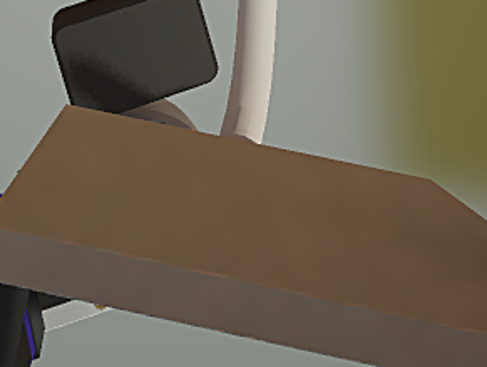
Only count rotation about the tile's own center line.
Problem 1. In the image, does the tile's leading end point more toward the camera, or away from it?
away
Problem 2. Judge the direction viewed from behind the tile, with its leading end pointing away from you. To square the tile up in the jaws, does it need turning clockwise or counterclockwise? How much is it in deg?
counterclockwise, 12°
